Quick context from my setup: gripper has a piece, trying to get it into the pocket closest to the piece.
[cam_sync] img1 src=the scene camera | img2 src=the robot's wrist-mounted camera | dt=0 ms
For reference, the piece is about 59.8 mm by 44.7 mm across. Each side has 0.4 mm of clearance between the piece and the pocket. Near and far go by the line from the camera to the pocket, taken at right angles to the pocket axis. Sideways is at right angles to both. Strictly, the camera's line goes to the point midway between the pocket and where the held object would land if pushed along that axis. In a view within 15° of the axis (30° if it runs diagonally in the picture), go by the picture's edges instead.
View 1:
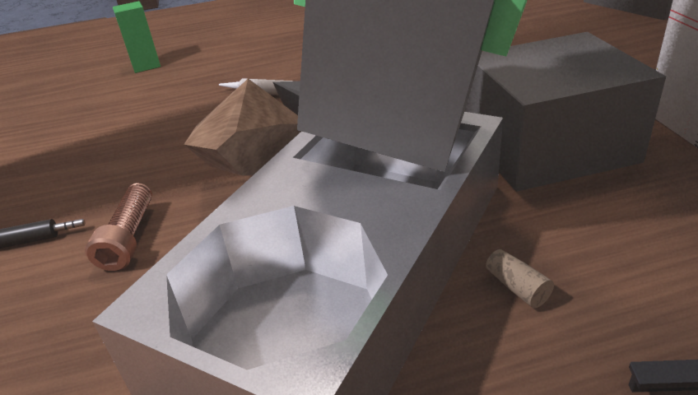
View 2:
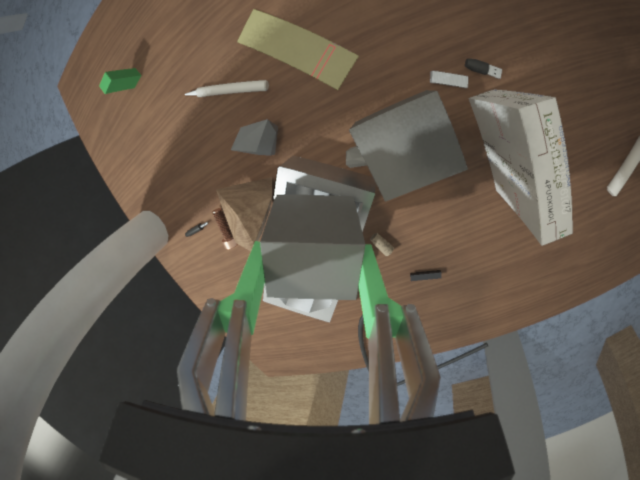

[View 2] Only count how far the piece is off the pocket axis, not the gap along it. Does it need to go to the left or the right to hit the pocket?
right
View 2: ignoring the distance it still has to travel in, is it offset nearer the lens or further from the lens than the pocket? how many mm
nearer the lens, 0.9 mm
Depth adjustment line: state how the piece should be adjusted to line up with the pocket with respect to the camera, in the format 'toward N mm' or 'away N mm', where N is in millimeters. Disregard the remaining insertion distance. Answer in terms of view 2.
away 0.9 mm
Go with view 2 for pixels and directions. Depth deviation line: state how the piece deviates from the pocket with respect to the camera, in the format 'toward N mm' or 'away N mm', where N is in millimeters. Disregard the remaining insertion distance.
toward 0.9 mm
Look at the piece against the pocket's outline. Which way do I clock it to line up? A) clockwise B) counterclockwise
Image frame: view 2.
A
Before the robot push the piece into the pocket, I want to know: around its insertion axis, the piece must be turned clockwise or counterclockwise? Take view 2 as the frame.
Clockwise
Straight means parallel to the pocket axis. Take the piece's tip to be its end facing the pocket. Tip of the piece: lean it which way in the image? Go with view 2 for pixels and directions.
Right
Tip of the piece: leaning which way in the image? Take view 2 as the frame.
Left
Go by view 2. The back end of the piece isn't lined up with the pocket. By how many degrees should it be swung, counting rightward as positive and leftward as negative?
-11.8°
